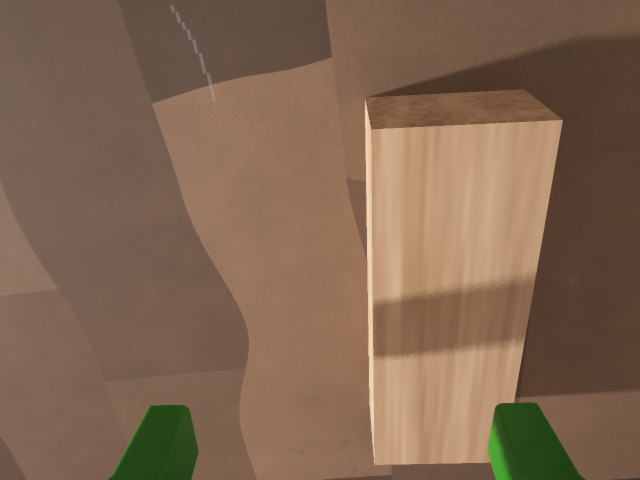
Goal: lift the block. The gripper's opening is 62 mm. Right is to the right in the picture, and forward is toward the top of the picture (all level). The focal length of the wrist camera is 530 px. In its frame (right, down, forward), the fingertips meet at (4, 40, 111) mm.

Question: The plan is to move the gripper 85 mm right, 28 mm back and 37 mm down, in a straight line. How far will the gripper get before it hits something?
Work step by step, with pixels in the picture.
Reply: Path of the gripper's tip: (341, 430) to (627, 396)
Height above the table: 46 mm to 9 mm
After 60 mm, a finger hits the block at (417, 387).
Answer: About 60 mm

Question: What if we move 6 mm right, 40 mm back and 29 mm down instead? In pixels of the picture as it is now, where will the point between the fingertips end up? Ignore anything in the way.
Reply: (356, 444)

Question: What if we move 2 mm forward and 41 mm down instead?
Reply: (340, 305)
